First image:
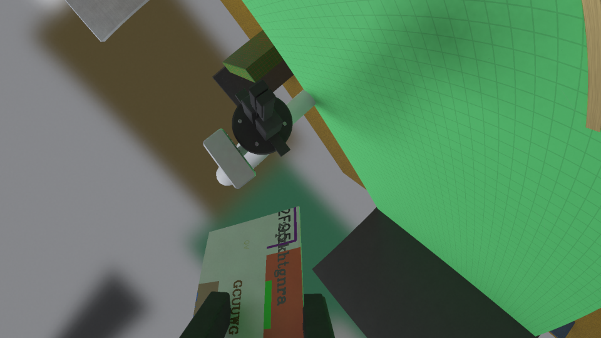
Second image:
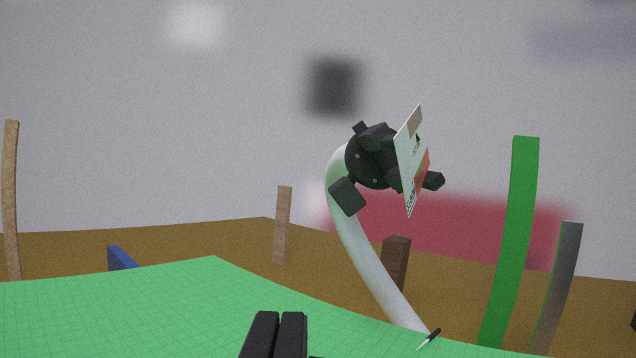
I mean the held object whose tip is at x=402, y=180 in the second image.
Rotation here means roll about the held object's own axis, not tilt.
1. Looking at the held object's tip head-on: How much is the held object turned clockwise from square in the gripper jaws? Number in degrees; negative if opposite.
+24
